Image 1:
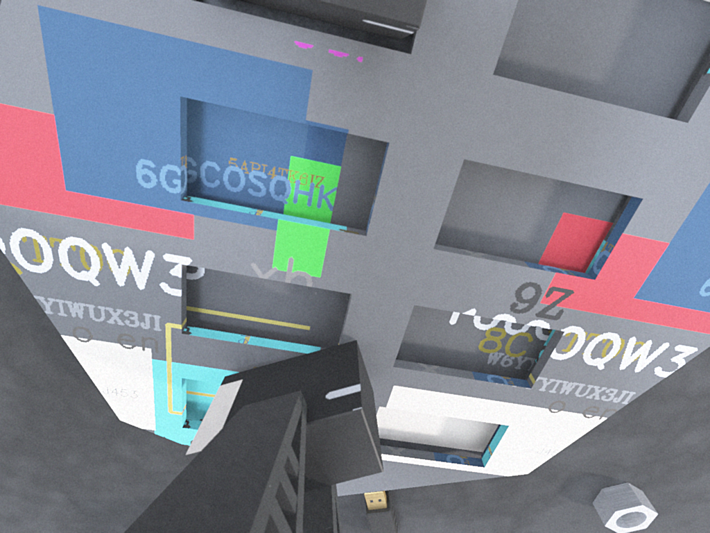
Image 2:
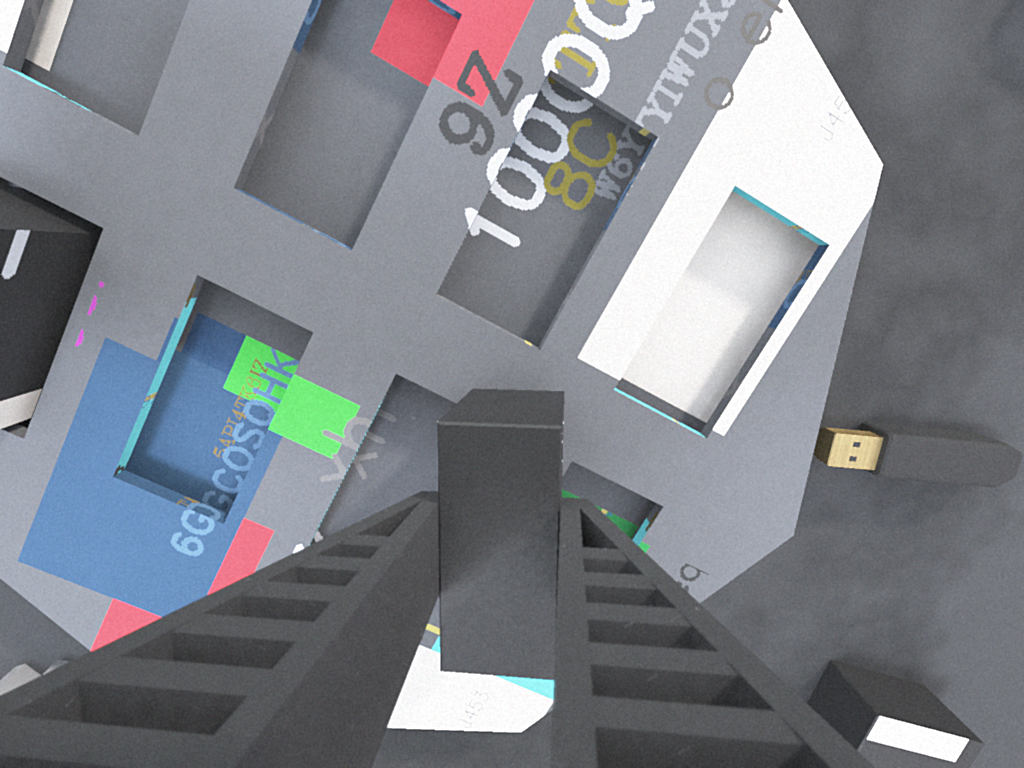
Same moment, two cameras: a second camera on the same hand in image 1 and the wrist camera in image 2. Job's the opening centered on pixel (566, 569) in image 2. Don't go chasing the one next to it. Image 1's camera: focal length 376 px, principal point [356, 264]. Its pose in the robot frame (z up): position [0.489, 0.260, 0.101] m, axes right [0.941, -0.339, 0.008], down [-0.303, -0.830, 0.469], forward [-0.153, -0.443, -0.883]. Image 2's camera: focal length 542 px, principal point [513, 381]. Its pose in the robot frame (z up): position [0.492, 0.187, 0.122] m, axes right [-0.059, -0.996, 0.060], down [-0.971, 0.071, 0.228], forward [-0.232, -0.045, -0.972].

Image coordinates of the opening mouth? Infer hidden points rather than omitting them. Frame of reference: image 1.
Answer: [252, 413]
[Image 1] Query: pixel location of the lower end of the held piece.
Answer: [300, 383]
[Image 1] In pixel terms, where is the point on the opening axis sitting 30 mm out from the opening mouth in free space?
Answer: [226, 505]
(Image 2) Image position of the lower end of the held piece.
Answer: [517, 486]
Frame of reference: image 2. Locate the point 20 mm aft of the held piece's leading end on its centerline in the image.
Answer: [506, 525]
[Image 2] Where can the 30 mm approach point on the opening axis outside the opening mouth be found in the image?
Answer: [592, 665]
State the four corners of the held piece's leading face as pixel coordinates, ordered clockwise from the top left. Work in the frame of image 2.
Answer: [472, 388], [564, 390], [559, 581], [472, 576]
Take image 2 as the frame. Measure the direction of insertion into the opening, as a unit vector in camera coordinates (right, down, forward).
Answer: [-0.06, -0.23, 0.97]
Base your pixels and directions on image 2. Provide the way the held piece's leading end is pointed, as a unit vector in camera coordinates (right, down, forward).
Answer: [0.10, -0.15, 0.98]
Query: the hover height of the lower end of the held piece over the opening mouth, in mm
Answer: 3.2
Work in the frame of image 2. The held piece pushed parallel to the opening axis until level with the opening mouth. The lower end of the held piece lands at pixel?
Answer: [516, 480]
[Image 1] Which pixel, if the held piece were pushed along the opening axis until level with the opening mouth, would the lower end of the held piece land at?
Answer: [301, 375]
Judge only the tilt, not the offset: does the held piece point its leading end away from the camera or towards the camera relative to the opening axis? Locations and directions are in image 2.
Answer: away
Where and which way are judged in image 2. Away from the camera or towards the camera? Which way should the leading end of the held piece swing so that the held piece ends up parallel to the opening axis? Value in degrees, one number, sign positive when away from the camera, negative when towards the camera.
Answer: -6
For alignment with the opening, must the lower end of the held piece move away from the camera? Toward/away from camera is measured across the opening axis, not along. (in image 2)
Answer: yes
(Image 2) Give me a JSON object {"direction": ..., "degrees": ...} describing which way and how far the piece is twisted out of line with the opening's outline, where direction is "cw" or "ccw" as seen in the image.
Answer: {"direction": "ccw", "degrees": 28}
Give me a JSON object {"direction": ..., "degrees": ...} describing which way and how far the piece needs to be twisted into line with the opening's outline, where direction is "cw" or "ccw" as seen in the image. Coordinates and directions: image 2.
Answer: {"direction": "cw", "degrees": 28}
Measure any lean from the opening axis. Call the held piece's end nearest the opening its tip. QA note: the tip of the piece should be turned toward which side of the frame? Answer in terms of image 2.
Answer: Left
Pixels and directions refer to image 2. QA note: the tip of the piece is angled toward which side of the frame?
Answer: Right
